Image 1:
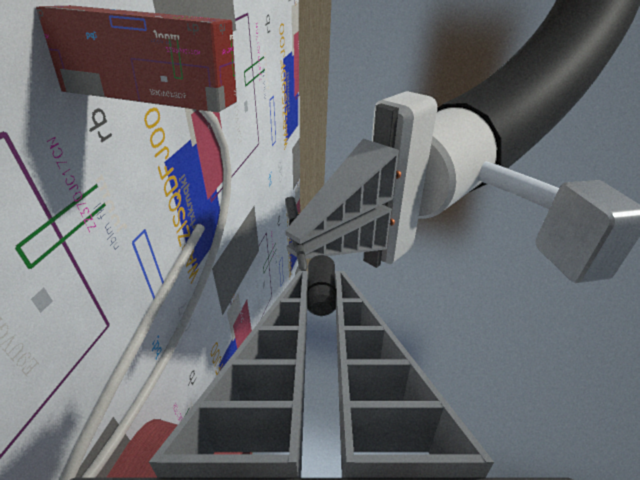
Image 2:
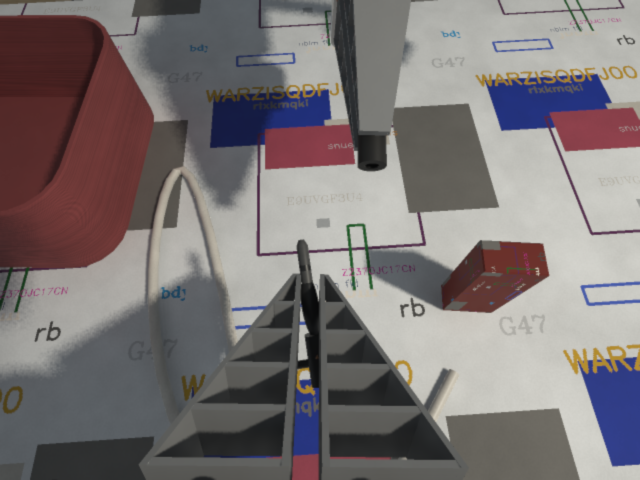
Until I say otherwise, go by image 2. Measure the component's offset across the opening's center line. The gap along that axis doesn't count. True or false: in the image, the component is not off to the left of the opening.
False

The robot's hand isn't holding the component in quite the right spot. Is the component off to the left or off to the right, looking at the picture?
It's off to the left.

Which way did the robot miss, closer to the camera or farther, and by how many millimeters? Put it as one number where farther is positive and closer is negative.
+7.1 mm

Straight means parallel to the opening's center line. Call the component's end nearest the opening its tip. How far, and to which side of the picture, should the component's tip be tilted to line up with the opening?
9° to the right

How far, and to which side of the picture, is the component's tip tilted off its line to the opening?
9° to the left

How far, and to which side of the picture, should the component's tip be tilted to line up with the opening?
9° to the right

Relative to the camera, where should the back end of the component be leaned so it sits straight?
Toward the camera

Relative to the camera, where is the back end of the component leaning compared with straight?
Away from the camera

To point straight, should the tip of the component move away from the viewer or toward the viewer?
away
